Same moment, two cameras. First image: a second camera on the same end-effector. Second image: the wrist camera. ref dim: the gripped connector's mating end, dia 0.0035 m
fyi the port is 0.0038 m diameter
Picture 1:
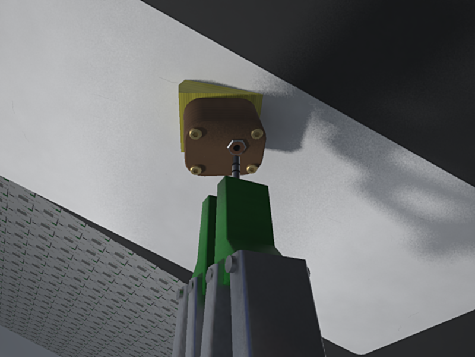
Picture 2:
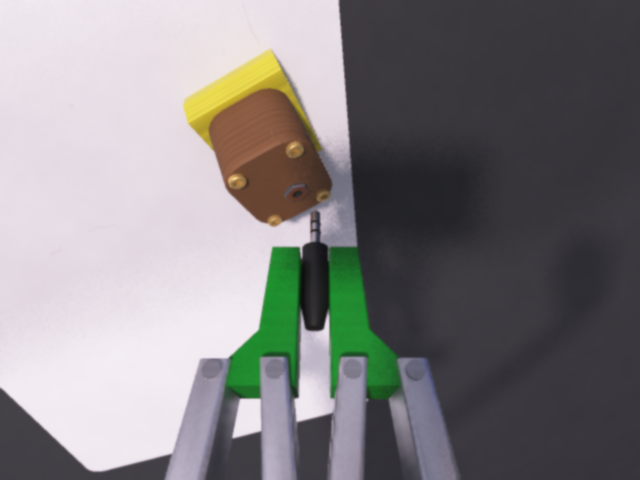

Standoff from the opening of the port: 12.4 mm
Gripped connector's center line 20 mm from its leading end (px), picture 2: (315, 265)
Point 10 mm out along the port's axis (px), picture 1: (240, 160)
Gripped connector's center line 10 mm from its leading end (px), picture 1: (236, 176)
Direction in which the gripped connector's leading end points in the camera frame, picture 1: [0.00, -0.85, 0.52]
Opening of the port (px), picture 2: (297, 194)
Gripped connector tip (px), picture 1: (236, 156)
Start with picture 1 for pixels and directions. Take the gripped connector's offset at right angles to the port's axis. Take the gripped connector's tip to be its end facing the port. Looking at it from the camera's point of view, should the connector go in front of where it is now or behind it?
behind
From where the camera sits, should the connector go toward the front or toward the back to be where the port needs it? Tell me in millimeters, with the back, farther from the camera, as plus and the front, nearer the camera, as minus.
+4.0 mm
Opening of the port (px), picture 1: (237, 147)
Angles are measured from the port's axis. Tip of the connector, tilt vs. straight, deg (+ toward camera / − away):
17°
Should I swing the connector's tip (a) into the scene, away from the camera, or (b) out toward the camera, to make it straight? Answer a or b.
a
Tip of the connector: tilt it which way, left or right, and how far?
11° to the left
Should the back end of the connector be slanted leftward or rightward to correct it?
It should be slanted rightward.
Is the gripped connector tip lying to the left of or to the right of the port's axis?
Left
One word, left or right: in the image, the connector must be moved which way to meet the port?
right
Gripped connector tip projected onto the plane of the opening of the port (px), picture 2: (303, 186)
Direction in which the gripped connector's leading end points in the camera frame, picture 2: [0.00, -0.85, 0.52]
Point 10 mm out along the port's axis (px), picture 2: (306, 215)
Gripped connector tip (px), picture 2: (315, 212)
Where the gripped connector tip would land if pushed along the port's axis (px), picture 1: (232, 141)
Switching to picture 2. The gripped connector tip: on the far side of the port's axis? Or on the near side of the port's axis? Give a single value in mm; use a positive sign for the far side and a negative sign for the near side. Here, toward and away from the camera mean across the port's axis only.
-2.9
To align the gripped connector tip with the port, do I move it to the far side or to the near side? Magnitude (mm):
2.9 mm to the far side
